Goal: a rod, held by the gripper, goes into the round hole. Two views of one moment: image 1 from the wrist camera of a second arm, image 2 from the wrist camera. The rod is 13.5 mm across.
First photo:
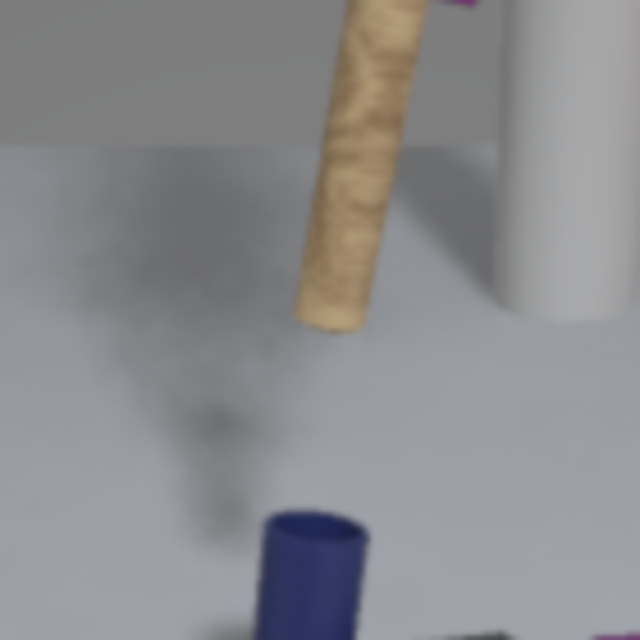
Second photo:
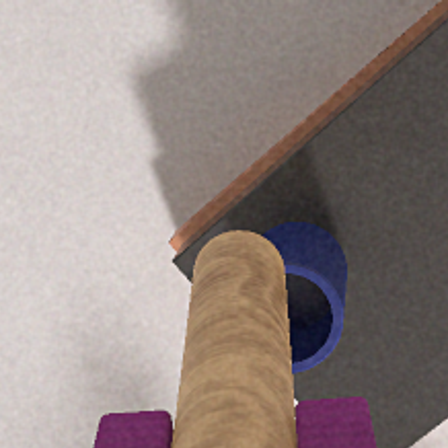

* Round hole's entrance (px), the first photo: (316, 527)
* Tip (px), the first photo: (328, 322)
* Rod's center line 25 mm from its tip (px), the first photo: (353, 185)
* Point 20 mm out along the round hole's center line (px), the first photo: (329, 421)
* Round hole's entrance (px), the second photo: (286, 319)
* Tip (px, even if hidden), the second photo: (239, 273)
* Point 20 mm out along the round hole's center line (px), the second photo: (278, 351)
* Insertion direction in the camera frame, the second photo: [0.11, -0.37, 0.92]
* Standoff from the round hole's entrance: 33.9 mm
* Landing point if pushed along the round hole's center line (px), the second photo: (257, 226)
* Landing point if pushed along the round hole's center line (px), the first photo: (308, 497)

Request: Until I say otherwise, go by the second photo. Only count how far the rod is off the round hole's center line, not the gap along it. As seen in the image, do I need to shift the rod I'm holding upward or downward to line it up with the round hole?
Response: downward

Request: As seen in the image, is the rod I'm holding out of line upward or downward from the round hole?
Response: upward

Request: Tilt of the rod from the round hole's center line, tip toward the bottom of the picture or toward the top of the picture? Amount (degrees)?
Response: 4° up

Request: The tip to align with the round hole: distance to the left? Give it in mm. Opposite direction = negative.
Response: -5.2

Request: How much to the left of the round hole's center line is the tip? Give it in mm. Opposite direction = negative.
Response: 5.2

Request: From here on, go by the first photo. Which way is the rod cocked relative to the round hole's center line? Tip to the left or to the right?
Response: Left

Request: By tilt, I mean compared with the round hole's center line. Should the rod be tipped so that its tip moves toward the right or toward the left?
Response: Its tip should move toward the right.
